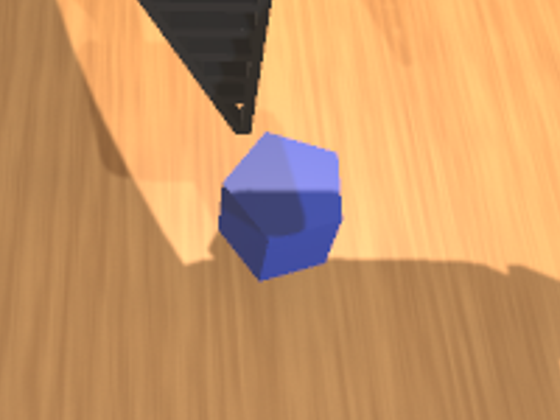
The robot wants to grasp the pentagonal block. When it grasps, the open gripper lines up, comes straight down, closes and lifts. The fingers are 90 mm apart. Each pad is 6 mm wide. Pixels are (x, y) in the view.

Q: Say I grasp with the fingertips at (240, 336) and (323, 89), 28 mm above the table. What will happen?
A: It's held firmly, and lifts cleanly.
